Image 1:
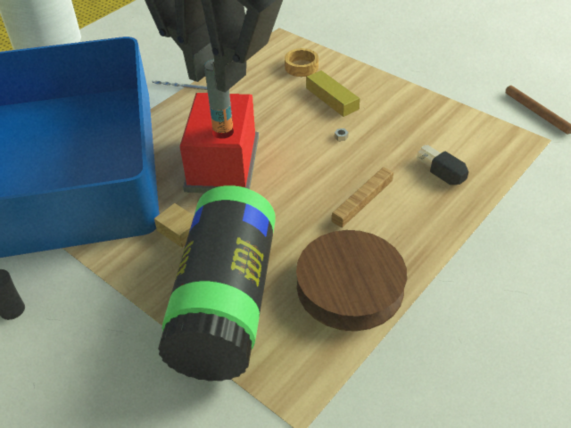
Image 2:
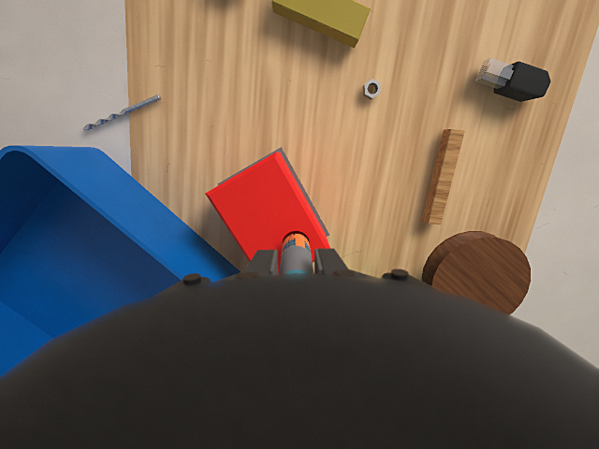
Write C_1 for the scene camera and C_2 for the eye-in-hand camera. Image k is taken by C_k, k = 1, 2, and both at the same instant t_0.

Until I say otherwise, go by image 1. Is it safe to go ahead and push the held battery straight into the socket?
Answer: Yes. It's lined up and straight, so push it straight in.
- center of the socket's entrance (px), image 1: (223, 131)
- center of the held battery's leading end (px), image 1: (222, 127)
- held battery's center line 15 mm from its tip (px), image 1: (220, 109)
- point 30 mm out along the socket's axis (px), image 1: (218, 96)
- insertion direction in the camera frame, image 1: [0.02, 0.70, 0.72]
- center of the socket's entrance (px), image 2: (295, 244)
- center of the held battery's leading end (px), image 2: (296, 246)
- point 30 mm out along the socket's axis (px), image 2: (296, 265)
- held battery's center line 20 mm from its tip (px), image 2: (296, 260)
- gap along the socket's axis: 4.2 mm
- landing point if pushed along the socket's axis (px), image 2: (296, 244)
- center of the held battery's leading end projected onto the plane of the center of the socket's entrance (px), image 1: (223, 131)
